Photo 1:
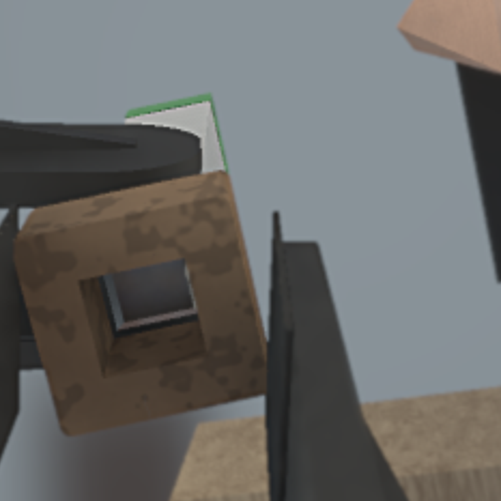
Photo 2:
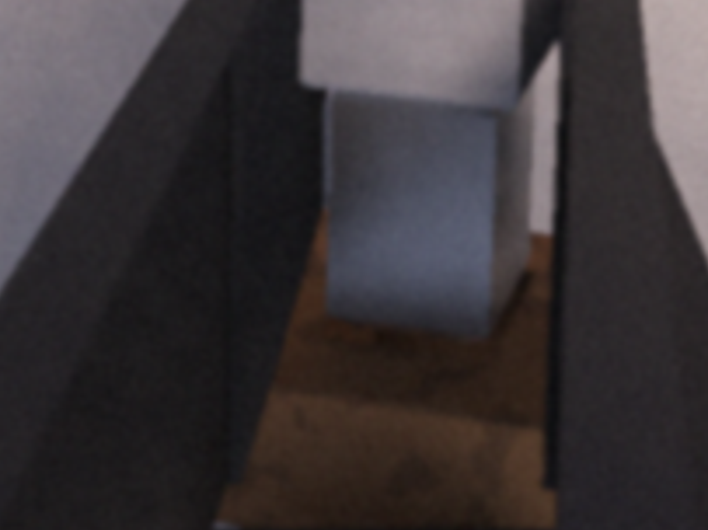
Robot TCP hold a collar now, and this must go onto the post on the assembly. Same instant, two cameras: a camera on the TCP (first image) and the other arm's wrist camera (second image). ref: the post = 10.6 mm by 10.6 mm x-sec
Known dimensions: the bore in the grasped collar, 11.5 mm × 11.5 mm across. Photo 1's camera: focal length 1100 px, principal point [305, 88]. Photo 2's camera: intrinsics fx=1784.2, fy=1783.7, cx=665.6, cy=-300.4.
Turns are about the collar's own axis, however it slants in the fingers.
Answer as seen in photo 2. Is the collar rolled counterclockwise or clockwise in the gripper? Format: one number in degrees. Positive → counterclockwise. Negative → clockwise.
-14
